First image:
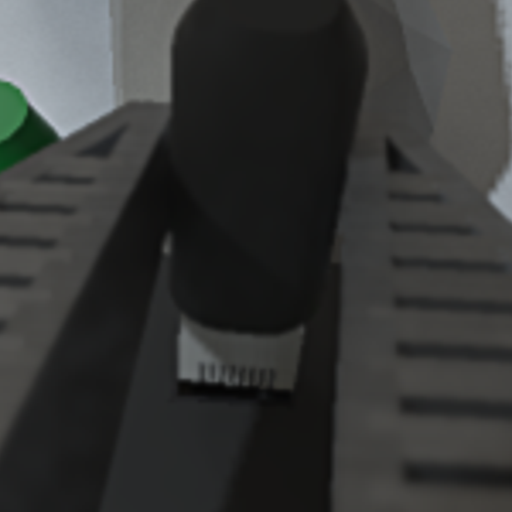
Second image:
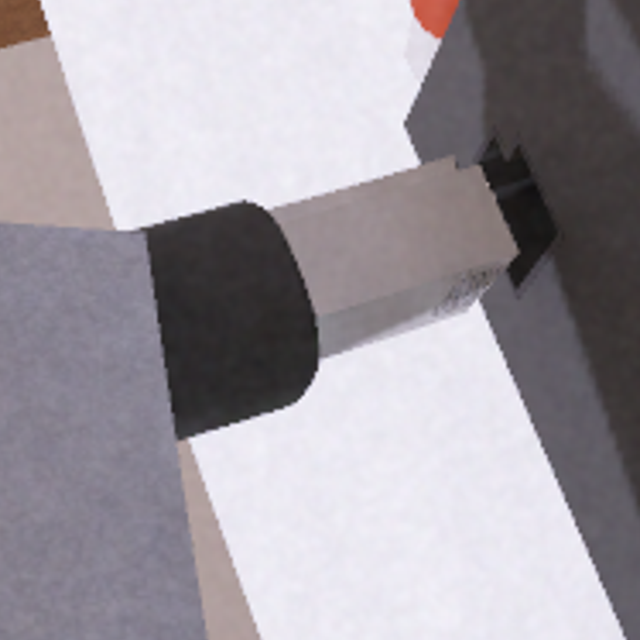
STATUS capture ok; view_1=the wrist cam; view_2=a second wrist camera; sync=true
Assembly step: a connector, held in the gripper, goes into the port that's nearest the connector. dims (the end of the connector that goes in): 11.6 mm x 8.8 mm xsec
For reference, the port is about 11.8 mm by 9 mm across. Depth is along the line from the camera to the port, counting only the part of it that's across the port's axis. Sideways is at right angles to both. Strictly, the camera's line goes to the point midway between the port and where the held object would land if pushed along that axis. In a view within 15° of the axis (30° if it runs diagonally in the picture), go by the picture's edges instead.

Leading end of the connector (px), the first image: (239, 356)
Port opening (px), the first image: (236, 369)
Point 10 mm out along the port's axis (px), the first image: (232, 317)
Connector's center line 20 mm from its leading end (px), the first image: (250, 245)
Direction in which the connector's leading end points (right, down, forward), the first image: [-0.10, 0.69, 0.72]
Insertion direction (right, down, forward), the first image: [-0.01, 0.70, 0.71]
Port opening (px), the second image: (517, 219)
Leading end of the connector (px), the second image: (475, 240)
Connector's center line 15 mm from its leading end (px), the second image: (275, 302)
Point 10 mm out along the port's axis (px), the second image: (386, 263)
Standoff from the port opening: 0.36 cm
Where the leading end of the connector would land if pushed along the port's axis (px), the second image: (522, 224)
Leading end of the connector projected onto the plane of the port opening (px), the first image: (240, 374)

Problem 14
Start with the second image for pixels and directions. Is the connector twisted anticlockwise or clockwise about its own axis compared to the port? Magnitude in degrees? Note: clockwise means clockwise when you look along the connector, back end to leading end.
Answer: 0.0°

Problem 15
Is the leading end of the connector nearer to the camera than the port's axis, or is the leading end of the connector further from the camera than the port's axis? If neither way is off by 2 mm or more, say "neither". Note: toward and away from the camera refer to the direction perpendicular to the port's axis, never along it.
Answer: neither

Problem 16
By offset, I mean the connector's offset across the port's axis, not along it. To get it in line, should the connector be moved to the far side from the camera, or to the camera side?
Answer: To the far side from the camera, 0.6 mm.

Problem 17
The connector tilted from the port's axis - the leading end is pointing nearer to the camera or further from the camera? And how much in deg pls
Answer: Further, 5.2°

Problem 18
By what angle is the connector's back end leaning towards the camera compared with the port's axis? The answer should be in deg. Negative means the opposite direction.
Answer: 5.2

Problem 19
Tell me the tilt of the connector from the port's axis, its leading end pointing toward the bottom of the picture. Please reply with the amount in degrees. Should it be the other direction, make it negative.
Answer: 0.8

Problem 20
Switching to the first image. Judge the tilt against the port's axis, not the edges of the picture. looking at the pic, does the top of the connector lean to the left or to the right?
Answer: right

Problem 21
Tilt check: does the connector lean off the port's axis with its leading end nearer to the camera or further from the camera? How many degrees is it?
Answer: Further, 1.5°

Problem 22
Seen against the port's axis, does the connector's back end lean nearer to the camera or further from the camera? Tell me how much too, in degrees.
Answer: Nearer, 1.5°
